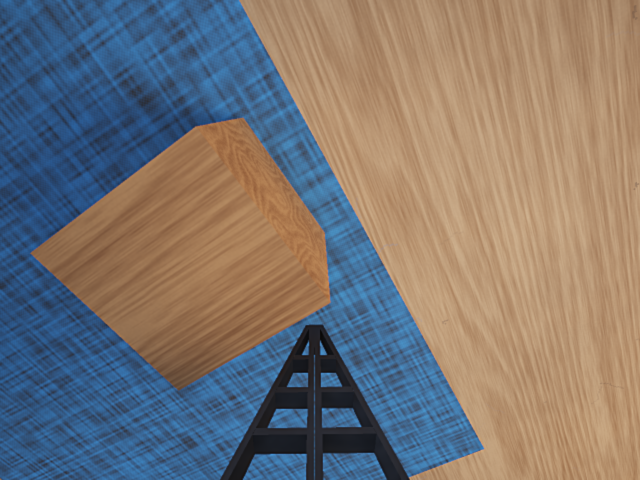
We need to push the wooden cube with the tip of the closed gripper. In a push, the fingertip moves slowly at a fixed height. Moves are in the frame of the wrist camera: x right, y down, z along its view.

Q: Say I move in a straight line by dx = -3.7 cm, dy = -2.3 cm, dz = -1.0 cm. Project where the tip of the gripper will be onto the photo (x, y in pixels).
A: [226, 283]

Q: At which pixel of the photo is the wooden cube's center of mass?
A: [214, 240]

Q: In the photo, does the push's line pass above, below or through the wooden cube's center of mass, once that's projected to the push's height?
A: Below it

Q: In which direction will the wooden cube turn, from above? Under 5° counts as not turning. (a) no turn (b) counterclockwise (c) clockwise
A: c
